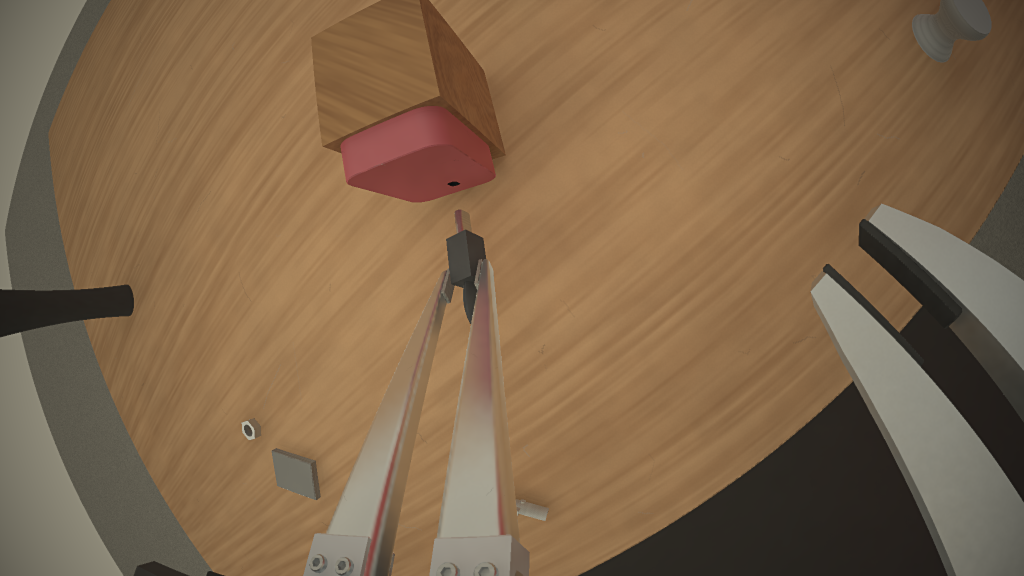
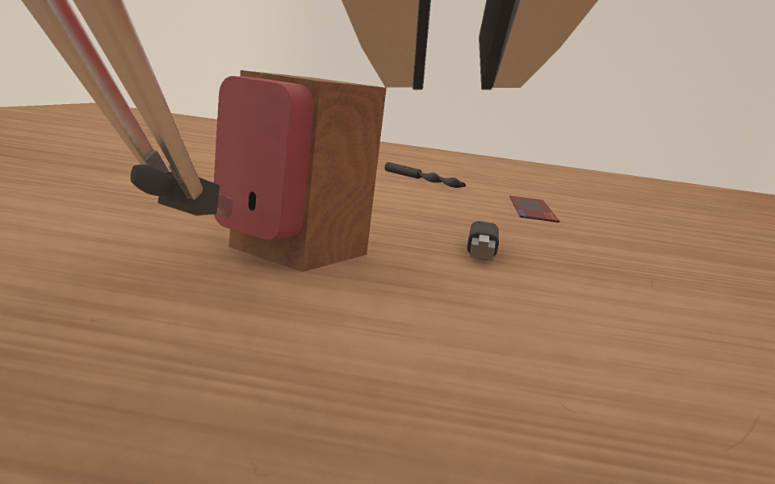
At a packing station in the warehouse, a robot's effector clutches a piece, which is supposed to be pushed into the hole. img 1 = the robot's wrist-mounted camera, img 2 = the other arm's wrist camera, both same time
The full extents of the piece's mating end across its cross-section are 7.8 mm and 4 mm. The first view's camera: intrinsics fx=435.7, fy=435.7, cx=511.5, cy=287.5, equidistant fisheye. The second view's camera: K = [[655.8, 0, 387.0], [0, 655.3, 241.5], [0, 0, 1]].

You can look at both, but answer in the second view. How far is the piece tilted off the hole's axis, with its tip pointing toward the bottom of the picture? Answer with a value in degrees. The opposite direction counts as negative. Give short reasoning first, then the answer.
Tip at (228, 207)
30 mm back along its center line: (172, 187)
If it were straight, that would be at (166, 216)
The difference has a component of 27.2 px toward the top of the picture
At about 2.79 px/mm, that's 27.2 / 2.79 = 9.7 mm
Its tail end leans asin(9.7 / 30) = 19° that way, so its tip points toward the bottom of the picture
So: 19
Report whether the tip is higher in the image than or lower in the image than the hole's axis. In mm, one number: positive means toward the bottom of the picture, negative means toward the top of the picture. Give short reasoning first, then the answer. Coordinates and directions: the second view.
Tip at (228, 207), hole at (252, 201)
Gap along the axis ≈ 12.7 mm
Pushed straight in, it lands at (251, 204)
Its miss has a component of 3.7 px toward the bottom of the picture
Scale that way ≈ 2.42 px/mm
Offset = 3.7 / 2.42 = 1.5 mm
So: 1.5
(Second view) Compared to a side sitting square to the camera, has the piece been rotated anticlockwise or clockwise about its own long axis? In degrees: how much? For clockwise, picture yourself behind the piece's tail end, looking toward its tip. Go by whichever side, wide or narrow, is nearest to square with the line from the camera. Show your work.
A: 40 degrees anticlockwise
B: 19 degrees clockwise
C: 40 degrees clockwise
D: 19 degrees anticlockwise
Across its tip, its midline runs from (227, 217) to (229, 198)
Square to the camera, that would run from (225, 217) to (232, 198)
So it's rolled about 19° anticlockwise
So: D
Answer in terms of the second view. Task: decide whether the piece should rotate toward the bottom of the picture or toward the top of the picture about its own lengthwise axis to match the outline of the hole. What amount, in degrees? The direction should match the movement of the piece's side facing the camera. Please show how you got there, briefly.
Across its tip, its midline runs from (227, 217) to (229, 198)
Matched to the hole, that would run from (225, 217) to (231, 198)
So it's rolled about 17° toward the top of the picture
So: down, 17 degrees
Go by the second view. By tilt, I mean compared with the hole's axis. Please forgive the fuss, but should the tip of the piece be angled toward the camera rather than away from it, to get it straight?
Yes
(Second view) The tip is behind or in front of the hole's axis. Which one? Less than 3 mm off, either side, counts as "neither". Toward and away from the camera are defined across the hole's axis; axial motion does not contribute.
neither
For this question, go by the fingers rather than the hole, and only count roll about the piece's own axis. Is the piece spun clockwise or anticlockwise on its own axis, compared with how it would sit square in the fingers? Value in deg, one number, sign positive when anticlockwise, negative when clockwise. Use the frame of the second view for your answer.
17
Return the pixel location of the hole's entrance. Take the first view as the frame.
(453, 183)
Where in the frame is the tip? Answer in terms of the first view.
(461, 213)
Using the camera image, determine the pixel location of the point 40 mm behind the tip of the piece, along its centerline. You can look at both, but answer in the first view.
(473, 304)
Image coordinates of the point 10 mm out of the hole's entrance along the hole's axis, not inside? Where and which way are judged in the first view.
(459, 206)
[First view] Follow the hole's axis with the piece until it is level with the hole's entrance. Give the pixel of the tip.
(455, 184)
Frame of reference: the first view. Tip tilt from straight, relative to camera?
19° away from the camera.
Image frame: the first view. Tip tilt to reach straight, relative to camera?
19° toward the camera.
